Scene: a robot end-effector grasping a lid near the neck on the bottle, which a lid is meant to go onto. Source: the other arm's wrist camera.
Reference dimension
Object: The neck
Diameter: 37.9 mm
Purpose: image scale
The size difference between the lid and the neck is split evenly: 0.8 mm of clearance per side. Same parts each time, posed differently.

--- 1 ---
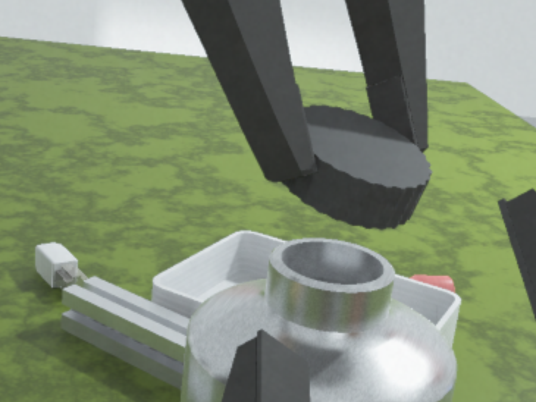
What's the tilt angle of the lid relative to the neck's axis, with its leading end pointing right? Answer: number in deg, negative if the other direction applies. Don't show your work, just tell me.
-14.3
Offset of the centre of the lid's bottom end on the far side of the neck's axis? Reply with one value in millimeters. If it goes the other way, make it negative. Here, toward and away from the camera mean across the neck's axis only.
0

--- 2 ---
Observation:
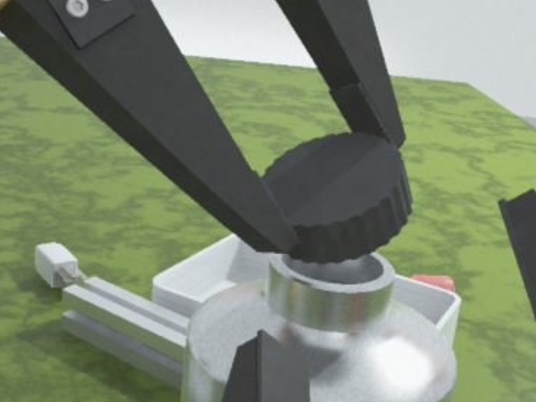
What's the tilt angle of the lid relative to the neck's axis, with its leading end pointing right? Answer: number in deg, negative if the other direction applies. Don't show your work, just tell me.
+19.3
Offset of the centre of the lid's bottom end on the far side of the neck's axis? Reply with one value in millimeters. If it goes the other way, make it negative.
0

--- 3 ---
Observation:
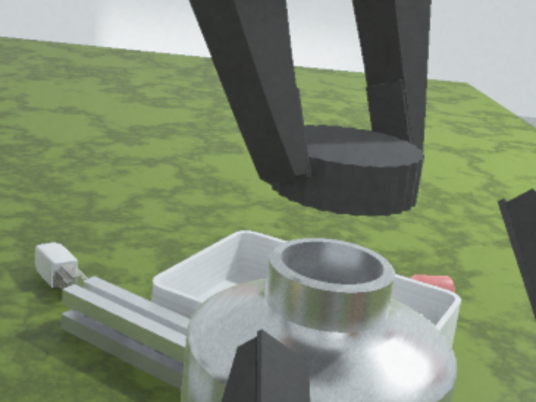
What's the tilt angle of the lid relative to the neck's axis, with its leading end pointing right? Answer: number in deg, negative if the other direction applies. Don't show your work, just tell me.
0.0
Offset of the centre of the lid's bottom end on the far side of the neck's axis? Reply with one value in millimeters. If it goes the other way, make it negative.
0

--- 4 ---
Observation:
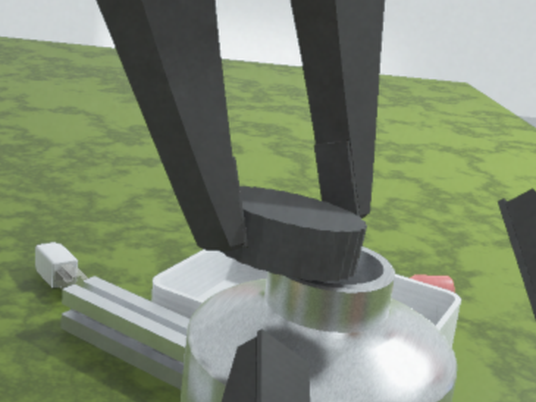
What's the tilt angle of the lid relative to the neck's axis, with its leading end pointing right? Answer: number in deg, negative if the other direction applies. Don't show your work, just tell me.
-5.6
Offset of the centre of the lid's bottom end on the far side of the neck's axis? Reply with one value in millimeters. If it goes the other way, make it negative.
-9

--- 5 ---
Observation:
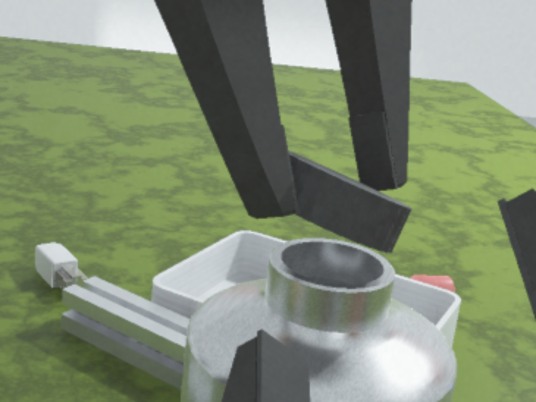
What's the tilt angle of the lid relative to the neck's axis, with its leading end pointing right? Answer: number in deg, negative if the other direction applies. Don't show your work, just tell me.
-16.7
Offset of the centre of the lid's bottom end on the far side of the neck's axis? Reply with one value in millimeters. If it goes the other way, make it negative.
-2

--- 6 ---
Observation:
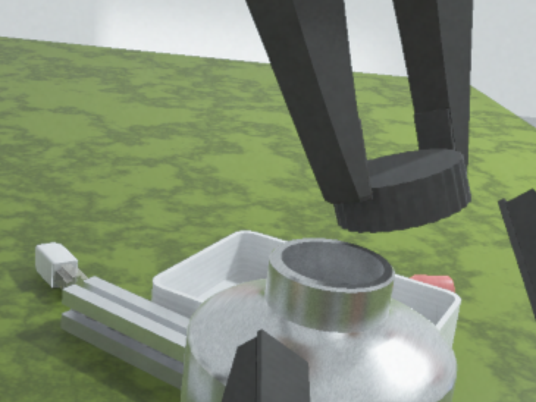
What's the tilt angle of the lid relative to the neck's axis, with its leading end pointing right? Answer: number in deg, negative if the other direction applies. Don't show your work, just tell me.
+20.2
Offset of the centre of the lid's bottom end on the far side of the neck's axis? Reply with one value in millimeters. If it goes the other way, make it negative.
+24

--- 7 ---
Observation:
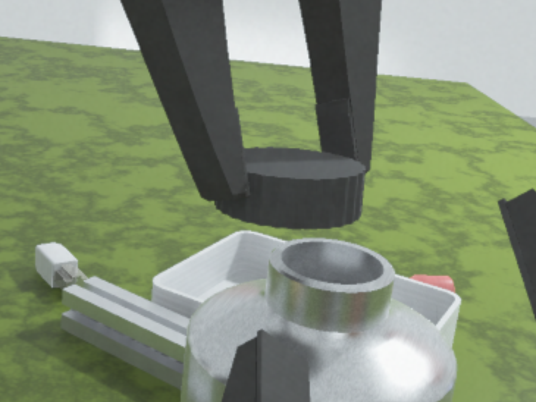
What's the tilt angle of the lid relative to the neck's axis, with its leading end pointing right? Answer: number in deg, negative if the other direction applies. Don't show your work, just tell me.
+2.6

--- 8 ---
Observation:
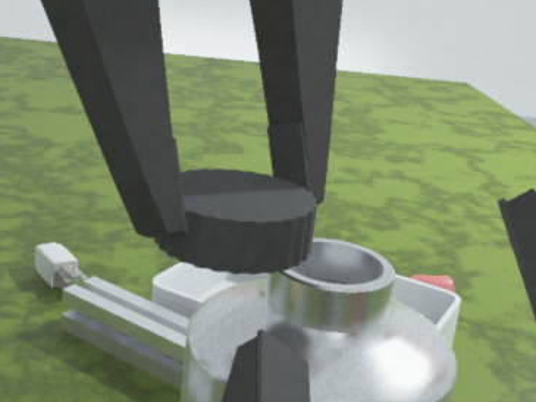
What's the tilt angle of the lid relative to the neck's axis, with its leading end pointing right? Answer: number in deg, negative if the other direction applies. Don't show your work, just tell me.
-0.2
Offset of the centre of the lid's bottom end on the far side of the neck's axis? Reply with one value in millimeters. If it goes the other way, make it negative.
-19
